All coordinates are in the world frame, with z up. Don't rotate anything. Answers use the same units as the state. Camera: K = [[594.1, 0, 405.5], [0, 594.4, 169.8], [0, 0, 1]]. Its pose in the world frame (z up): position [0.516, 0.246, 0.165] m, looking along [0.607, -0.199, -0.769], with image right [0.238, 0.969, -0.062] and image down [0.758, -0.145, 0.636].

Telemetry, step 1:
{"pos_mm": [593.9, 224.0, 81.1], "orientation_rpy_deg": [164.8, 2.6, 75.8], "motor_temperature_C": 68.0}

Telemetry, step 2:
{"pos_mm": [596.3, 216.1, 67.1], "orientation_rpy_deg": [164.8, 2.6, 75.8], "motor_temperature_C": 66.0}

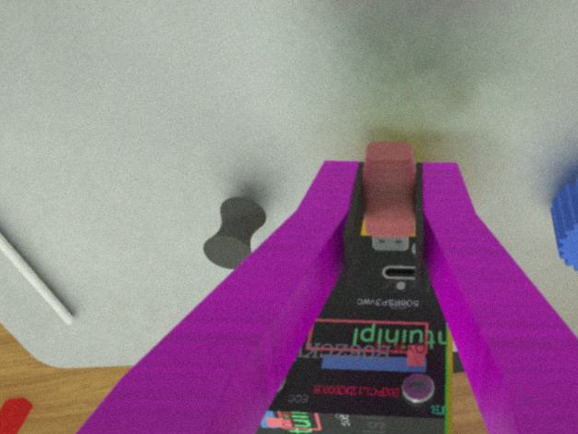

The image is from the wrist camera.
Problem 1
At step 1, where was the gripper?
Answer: [593.9, 224.0, 81.1]
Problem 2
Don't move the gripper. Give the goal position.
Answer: [596.3, 216.1, 67.1]
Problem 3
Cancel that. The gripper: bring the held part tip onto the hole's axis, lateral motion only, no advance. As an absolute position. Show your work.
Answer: Now at [596.3, 216.1, 67.1]
Move by [0.5, 2.2, -1.4]
x: 596.3 + 0.5 = 596.8
y: 216.1 + 2.2 = 218.3
z: 67.1 - 1.4 = 65.7
Answer: [596.8, 218.3, 65.7]
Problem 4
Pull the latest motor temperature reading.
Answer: 66.0 C
